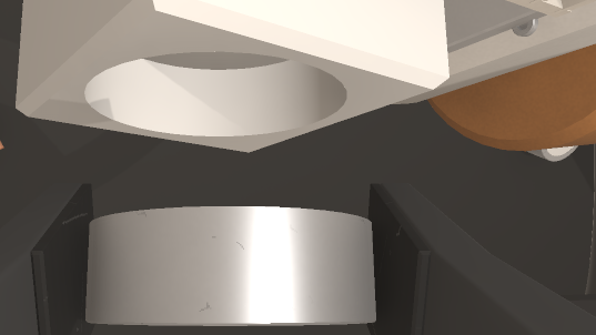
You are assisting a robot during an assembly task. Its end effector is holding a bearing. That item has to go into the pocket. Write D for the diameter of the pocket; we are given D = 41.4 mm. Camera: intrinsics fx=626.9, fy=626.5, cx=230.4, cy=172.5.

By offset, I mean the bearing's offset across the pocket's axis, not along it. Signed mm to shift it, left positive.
2.3 mm
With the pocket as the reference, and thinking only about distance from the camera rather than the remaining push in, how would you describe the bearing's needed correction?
Further from the camera
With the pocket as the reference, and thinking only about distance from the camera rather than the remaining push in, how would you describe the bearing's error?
Closer to the camera than the target
